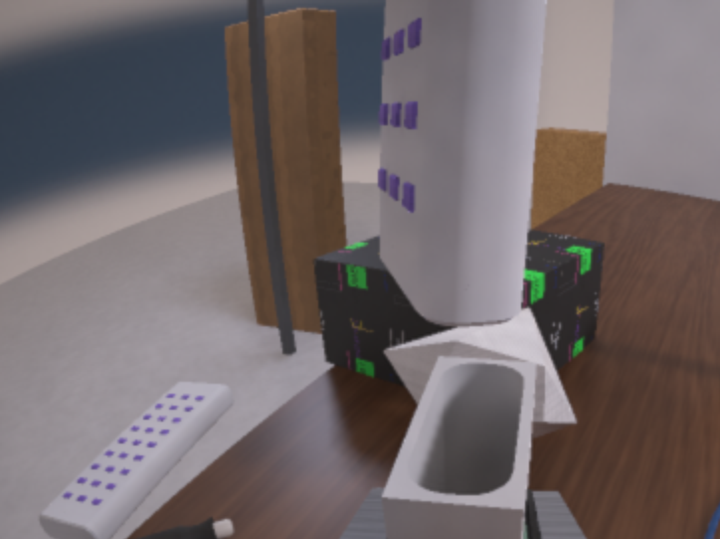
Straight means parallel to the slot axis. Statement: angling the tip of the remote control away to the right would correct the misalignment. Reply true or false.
true

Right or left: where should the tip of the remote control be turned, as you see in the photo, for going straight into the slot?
right

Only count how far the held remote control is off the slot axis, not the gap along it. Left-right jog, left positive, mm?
-6 mm

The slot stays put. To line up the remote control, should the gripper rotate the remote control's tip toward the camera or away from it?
Rotate the tip 1.8° away from the camera.

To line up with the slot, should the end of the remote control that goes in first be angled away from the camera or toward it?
away
